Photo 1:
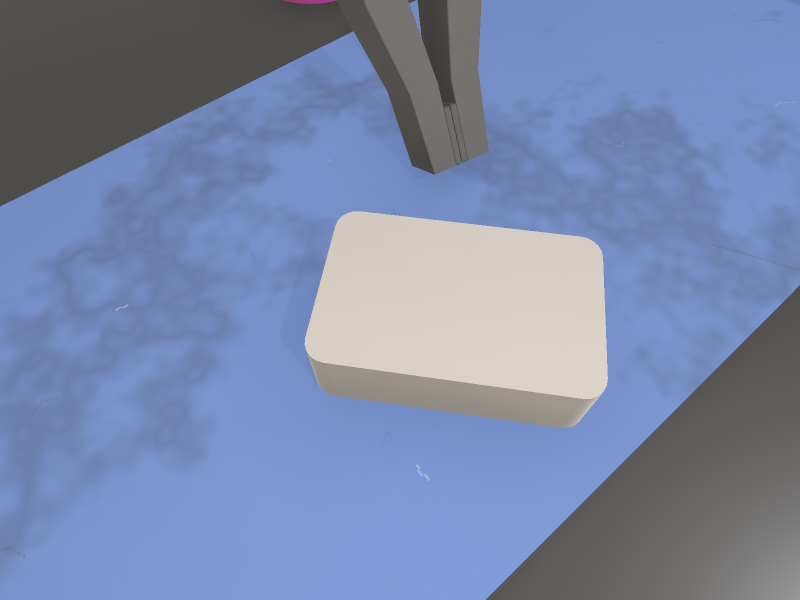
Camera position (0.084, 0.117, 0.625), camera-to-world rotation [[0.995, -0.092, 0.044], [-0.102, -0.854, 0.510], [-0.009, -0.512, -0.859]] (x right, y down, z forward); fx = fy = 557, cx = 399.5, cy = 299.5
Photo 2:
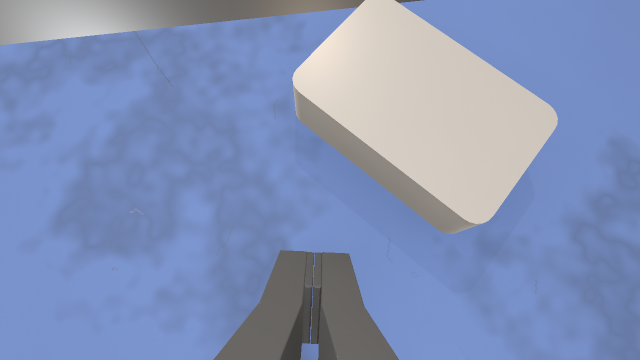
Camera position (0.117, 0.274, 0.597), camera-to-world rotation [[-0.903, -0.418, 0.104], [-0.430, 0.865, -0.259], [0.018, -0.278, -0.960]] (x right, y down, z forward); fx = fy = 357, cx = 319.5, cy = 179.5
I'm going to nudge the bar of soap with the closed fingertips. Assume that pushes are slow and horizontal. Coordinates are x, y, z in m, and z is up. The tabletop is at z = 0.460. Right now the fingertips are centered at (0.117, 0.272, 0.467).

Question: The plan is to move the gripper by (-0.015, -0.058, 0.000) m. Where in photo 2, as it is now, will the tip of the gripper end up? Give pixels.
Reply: (413, 155)

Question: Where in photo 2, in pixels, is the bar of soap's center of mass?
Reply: (414, 113)

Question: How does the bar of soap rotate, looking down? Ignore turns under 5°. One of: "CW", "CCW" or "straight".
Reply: CCW
